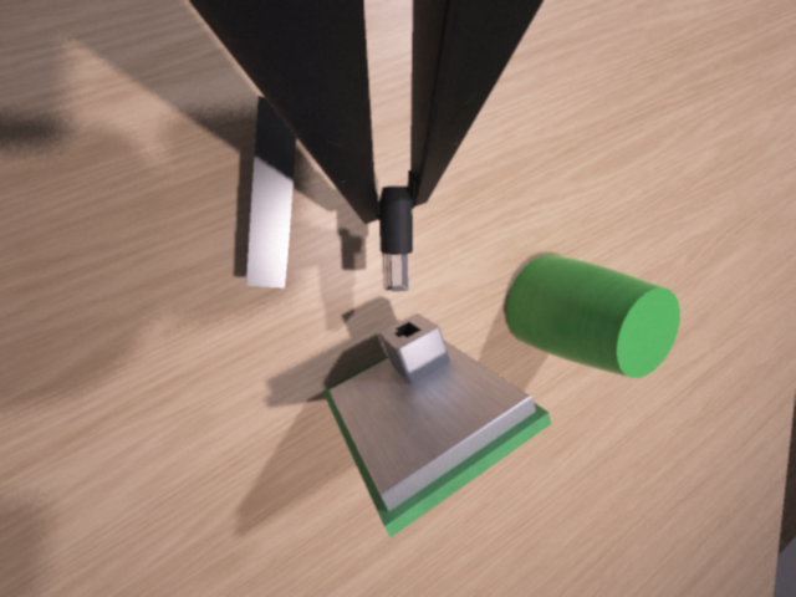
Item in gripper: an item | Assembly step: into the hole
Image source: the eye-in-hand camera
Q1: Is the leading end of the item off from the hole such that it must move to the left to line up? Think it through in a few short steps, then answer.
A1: Leading end at (397, 288), hole at (408, 329)
Gap along the axis ≈ 19.0 mm
Pushed straight in, it lands at (411, 327)
Its miss has a component of 3.8 px to the right
Scale that way ≈ 2.3 px/mm
Offset = 3.8 / 2.3 = 1.7 mm
Answer: yes
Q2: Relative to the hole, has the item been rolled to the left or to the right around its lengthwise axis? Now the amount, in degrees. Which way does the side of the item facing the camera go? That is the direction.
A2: left, 11 deg
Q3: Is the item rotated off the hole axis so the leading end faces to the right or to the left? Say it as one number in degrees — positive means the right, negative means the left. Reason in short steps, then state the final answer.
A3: Leading end at (397, 288)
30 mm back along its center line: (395, 214)
If it were straight, that would be at (372, 219)
The difference has a component of 23.4 px to the right
At about 2.57 px/mm, that's 23.4 / 2.57 = 9.1 mm
Its tail end leans asin(9.1 / 30) = 18° that way, so its leading end points to the left
Answer: -18
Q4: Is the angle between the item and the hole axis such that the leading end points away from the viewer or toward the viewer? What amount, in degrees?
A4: toward, 7 deg
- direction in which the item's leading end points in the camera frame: [0.03, 0.97, 0.24]
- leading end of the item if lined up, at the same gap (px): (394, 290)
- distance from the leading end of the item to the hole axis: 1.9 mm
